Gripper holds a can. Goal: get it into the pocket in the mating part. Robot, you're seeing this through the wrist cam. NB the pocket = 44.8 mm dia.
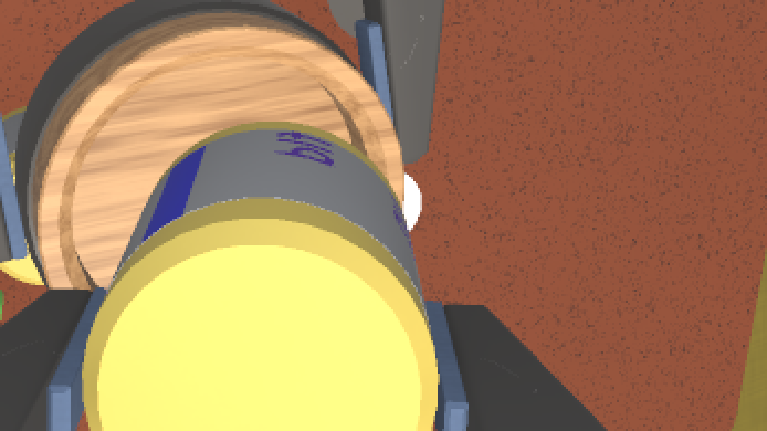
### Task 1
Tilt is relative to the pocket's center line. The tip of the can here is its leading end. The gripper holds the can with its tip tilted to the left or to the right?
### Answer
The tip is tilted to the right.
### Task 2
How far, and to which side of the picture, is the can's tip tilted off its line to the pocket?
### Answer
18.9° to the right
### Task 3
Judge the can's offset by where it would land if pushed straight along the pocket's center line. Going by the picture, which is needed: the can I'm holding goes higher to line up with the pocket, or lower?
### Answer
higher
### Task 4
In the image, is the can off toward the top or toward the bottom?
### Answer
Bottom
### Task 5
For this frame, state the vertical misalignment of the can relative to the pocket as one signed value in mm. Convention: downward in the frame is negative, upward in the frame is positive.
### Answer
-2.6 mm
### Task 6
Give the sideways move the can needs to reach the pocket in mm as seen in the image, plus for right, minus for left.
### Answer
-4.0 mm
